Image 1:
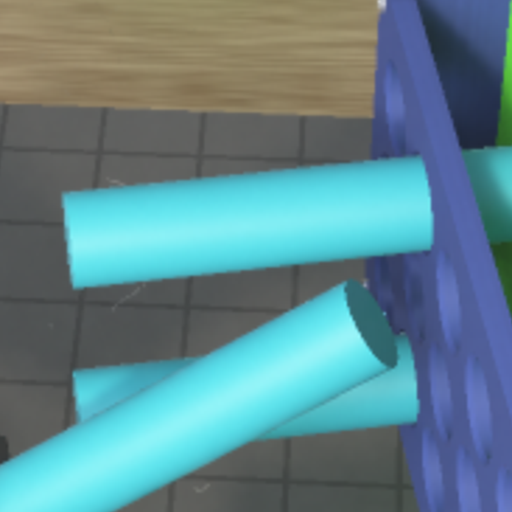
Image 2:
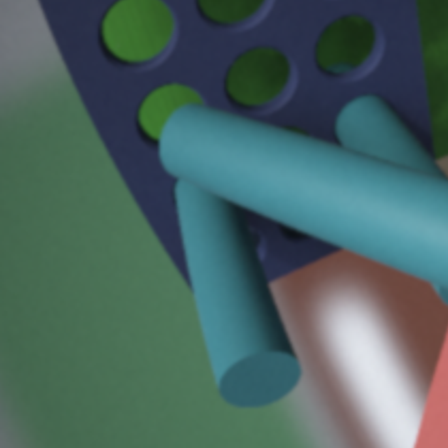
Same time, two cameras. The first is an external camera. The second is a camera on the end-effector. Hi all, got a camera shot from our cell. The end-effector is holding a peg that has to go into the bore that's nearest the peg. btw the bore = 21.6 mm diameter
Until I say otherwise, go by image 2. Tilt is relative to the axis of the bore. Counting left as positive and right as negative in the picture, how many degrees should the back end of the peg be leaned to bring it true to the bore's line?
34°

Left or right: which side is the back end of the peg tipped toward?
Right

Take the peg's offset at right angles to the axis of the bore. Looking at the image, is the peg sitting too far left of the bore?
No
